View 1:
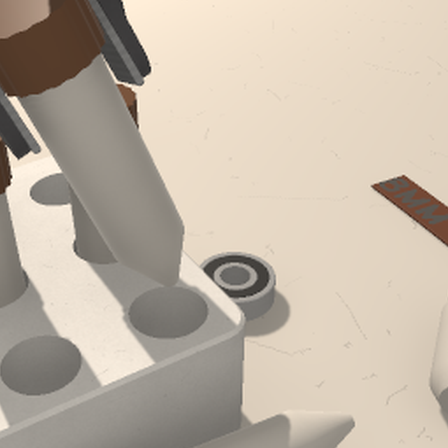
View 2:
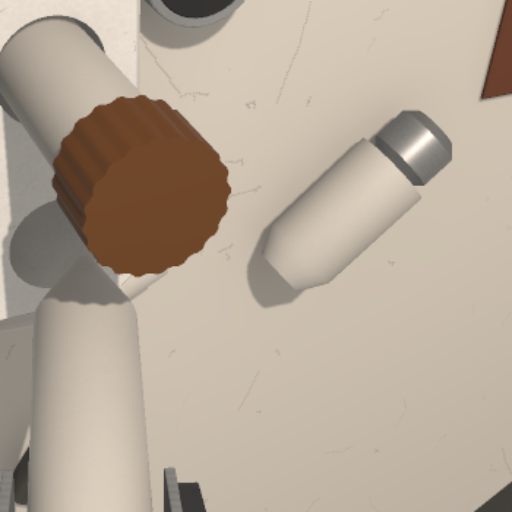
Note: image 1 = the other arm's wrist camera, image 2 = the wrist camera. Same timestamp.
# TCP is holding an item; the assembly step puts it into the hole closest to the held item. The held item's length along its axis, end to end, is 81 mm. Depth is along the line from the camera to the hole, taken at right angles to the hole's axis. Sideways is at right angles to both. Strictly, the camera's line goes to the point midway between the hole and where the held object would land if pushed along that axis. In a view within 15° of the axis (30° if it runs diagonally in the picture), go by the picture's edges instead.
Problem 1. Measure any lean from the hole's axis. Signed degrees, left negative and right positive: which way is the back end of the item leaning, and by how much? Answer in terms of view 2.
-18.3°

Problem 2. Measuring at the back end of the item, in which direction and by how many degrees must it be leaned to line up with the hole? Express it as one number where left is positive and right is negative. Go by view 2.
-18.3°

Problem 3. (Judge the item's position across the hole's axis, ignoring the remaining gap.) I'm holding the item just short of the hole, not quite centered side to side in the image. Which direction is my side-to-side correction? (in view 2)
Leftward.

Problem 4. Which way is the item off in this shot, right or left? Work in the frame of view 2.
It's off to the right.

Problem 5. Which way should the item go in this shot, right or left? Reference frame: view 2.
It should go left.
